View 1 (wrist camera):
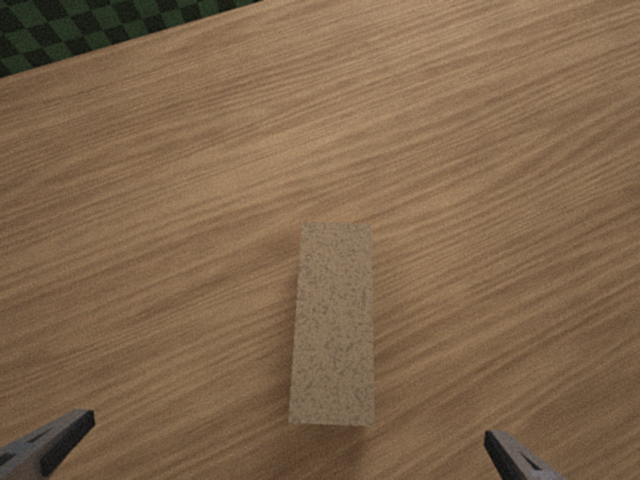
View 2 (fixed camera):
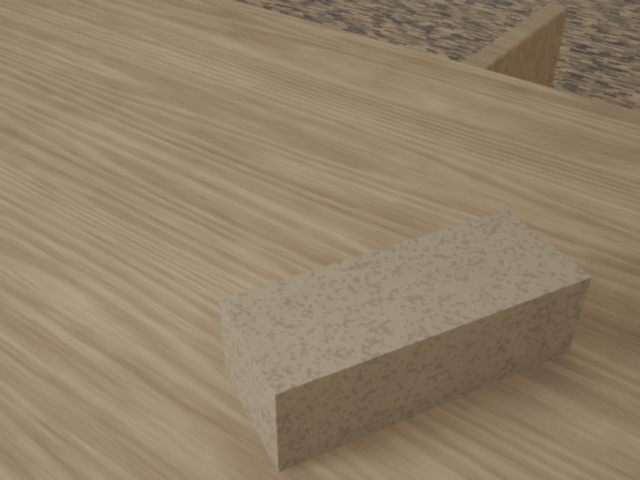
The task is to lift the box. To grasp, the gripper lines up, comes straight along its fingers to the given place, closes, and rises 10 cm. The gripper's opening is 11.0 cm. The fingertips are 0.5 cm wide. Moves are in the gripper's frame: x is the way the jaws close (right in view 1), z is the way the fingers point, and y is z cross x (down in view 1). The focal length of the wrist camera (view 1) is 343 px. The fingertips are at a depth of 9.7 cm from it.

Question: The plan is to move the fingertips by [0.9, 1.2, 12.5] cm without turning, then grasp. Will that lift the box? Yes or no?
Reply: Yes

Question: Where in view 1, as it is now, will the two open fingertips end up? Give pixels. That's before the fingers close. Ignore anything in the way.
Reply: [241, 297] and [411, 304]

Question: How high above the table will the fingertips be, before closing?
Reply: 0.9 cm

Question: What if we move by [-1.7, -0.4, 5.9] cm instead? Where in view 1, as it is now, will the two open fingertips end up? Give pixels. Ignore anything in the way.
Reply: [146, 315] and [389, 326]

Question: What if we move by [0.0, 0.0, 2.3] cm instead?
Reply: [139, 370] and [454, 386]

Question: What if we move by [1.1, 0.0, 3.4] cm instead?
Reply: [184, 356] and [475, 369]

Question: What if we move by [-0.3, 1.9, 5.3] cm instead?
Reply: [171, 369] and [418, 381]

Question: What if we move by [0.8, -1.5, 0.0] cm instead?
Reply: [116, 369] and [520, 389]

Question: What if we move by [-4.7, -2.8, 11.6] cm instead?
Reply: [143, 237] and [325, 244]

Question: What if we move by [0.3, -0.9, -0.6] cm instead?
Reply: [88, 402] and [512, 424]
